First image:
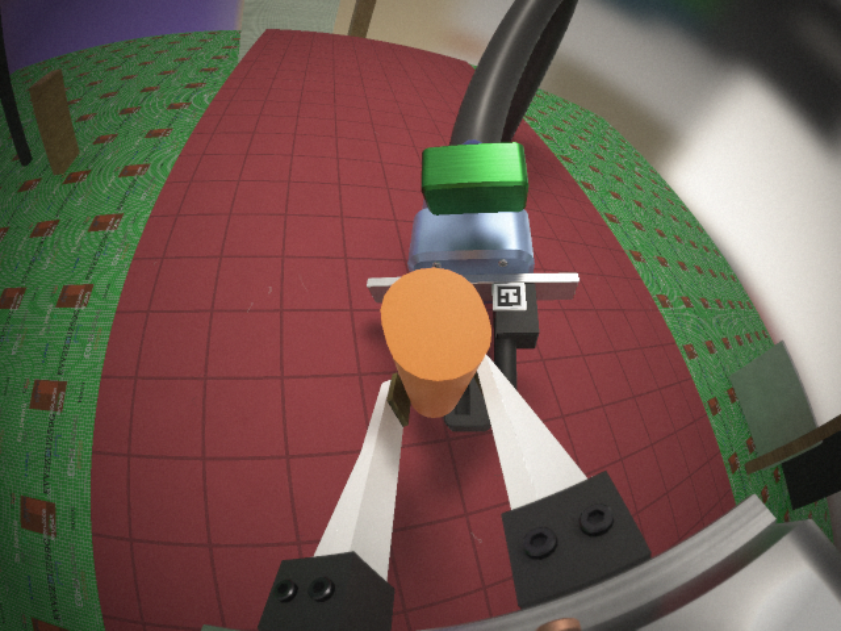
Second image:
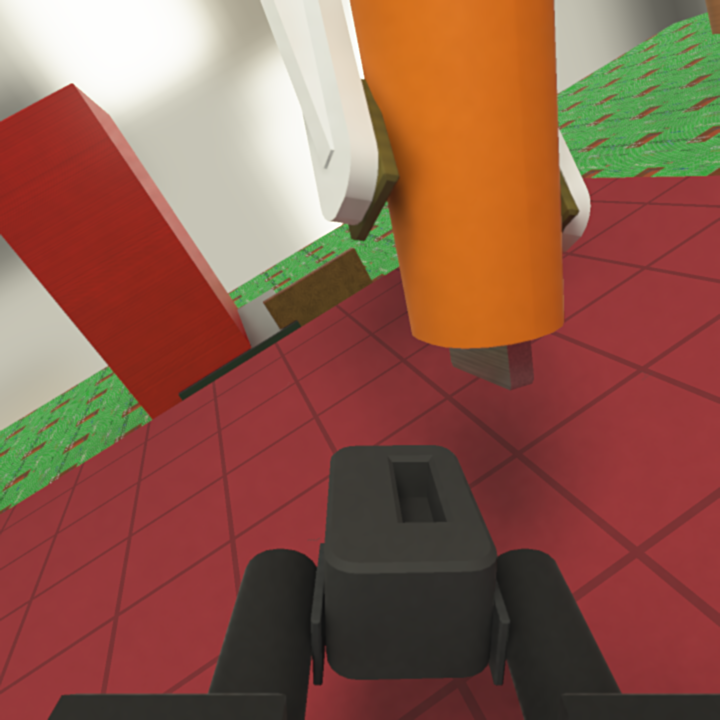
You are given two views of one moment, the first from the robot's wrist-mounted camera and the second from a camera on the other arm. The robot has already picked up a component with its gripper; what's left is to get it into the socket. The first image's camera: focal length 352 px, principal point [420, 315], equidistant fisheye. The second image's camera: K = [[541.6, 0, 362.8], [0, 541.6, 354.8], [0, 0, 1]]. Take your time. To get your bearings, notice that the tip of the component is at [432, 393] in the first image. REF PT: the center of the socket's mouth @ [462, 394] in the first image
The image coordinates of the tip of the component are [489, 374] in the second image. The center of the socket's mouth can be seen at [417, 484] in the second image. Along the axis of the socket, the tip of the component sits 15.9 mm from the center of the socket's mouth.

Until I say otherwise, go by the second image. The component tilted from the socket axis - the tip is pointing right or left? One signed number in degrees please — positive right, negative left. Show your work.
Tip at [489, 374]
30 mm back along its center line: [465, 160]
If it were straight, that would be at [503, 156]
The difference has a component of 38.4 px left
At about 7.77 px/mm, that's 38.4 / 7.77 = 4.9 mm
Its rear end leans asin(4.9 / 30) = 9° that way, so its tip points right
Answer: +9

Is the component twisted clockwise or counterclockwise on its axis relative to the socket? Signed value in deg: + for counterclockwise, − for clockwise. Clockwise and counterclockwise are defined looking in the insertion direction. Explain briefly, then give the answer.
Across its tip, its midline runs from [479, 377] to [499, 371]
Matched to the socket, that would run from [477, 376] to [501, 372]
So it's rolled about 19° counterclockwise
Answer: +19

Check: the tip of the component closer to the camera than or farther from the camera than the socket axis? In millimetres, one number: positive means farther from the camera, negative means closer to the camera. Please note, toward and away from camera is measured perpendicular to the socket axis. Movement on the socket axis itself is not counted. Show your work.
The second image: tip at [489, 374], socket at [417, 484]
The first image: tip at [432, 393], socket at [462, 394]
Let g be the gap along the axis, d the offset away from the second image's camera, and s the offset to the right in the second image
s ≈ 9.7 mm
In the second image it looks 16.2 mm out along the axis: 0.88 g + 0.48 d - 0.03 s = 16.2
In the first image it looks 4.2 mm out along the axis: 0.25 g - 0.84 d + 0.48 s = 4.2
Solving: g = 15.9 mm, d = 5.3 mm
Answer: +5.3

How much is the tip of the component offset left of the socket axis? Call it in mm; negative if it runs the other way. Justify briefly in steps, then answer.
Tip at [489, 374], socket at [417, 484]
Gap along the axis ≈ 15.9 mm
Pushed straight in, it lands at [483, 473]
Its miss has a component of 65.6 px right
Scale that way ≈ 6.73 px/mm
Offset = 65.6 / 6.73 = 9.7 mm
Answer: -9.7

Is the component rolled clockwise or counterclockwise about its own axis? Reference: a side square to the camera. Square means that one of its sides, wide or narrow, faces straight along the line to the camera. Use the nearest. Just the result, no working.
Counterclockwise
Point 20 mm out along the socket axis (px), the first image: [458, 382]
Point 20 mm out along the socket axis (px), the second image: [420, 354]
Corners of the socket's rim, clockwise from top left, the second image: [392, 457], [428, 457], [447, 518], [403, 519]
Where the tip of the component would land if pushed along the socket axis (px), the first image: [437, 401]

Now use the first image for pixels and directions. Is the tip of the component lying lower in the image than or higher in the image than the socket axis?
Lower

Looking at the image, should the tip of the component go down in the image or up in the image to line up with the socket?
Up
